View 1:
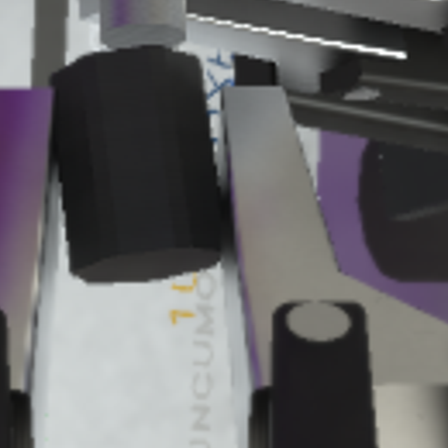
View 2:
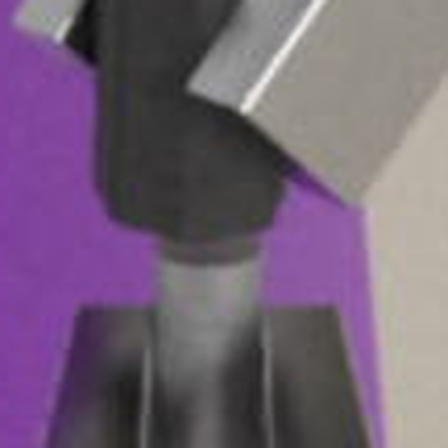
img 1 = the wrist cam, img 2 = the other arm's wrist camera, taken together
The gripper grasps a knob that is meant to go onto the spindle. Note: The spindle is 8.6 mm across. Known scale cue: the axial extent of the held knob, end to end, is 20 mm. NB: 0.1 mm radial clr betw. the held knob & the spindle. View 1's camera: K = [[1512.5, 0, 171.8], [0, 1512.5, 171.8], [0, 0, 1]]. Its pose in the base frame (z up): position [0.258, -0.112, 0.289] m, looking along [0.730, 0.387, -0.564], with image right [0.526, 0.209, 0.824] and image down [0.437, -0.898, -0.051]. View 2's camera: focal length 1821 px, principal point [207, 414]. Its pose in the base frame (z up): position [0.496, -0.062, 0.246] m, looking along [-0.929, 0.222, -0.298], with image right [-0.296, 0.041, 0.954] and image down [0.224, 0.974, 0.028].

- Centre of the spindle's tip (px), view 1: [143, 38]
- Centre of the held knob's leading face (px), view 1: [124, 71]
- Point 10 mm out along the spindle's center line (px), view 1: [146, 135]
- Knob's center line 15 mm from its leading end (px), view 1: [143, 217]
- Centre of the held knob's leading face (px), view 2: [189, 200]
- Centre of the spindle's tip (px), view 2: [207, 245]
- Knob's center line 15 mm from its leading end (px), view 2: [201, 17]
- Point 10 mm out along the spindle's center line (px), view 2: [207, 124]
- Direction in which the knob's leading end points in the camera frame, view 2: [-0.07, 0.83, 0.55]
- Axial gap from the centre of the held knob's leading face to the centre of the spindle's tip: 3 mm
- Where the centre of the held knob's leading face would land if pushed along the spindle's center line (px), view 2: [189, 238]
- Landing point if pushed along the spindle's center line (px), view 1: [123, 39]

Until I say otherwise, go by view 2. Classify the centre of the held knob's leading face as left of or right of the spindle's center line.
Left

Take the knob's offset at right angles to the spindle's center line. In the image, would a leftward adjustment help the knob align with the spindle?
No

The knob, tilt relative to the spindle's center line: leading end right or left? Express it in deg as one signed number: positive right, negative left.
-4

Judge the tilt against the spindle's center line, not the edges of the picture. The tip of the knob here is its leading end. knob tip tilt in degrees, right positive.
-4

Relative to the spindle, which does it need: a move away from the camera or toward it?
toward

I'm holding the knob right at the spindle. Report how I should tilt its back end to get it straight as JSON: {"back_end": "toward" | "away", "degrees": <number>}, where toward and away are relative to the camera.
{"back_end": "away", "degrees": 4}

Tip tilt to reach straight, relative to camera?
4° toward the camera.

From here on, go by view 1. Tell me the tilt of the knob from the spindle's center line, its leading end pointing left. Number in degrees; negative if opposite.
5

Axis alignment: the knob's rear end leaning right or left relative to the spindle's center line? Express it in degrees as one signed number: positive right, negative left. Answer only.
5
